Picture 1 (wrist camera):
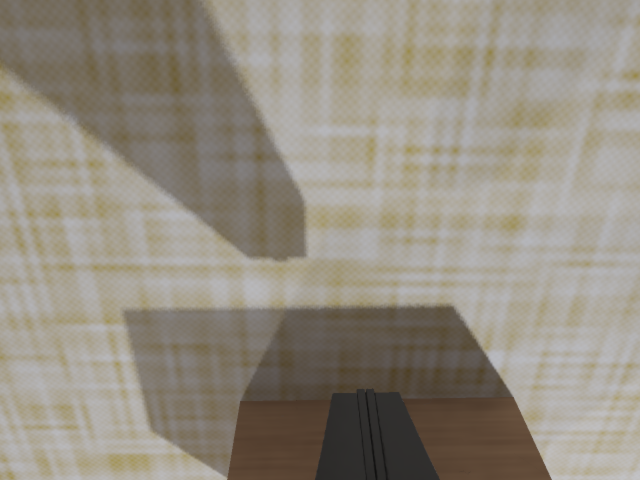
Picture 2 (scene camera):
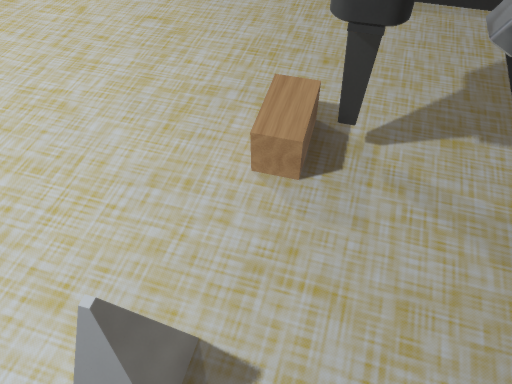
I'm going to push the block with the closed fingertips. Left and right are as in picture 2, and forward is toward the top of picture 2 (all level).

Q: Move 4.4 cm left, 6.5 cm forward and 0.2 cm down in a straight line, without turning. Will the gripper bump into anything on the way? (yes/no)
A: yes
